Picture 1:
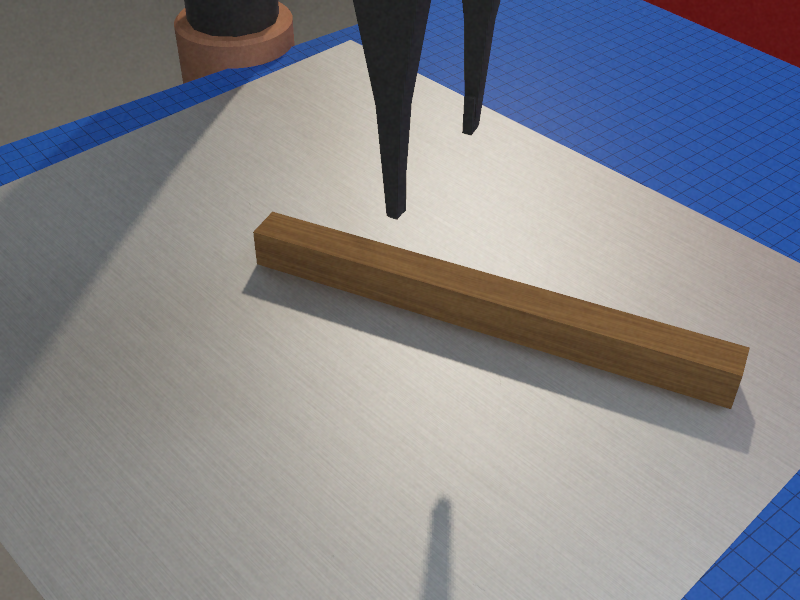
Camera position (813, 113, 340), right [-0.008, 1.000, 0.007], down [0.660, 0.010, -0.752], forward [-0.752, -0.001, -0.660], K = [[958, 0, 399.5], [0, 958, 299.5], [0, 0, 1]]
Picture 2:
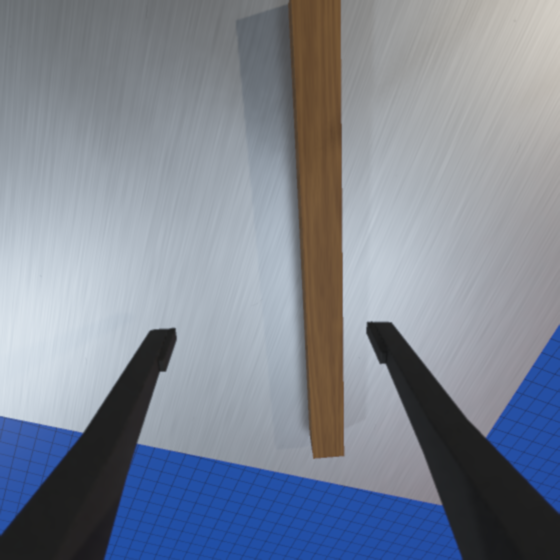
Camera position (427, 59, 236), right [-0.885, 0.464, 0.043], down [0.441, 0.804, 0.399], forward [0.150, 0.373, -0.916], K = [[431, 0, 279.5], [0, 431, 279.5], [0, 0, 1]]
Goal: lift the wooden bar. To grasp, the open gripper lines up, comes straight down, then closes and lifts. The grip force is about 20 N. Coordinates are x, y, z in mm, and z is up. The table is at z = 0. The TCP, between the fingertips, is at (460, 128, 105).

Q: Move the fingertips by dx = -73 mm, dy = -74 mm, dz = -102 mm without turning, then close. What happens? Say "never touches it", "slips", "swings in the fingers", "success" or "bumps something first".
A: success

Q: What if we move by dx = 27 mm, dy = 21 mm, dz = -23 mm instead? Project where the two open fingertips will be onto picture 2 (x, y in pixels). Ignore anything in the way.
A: (158, 369) and (313, 363)

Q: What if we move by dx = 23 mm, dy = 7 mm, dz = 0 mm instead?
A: (132, 375) and (314, 368)

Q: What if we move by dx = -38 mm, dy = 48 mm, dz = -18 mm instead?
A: (325, 360) and (483, 354)

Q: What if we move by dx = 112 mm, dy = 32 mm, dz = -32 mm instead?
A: (27, 447) and (165, 441)

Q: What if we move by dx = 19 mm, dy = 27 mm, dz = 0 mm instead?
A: (173, 408) and (347, 402)

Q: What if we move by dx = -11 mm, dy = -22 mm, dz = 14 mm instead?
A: (158, 286) and (380, 279)

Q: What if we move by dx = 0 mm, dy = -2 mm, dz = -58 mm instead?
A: (196, 265) and (336, 261)

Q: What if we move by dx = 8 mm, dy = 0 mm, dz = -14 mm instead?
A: (165, 323) and (338, 317)
